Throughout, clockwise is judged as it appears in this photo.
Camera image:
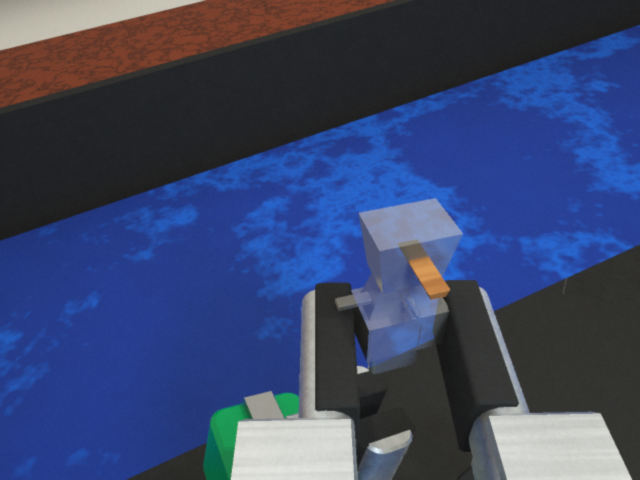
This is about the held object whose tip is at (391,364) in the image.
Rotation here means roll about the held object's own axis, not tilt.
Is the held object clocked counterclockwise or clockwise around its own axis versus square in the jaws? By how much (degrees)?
15° counterclockwise
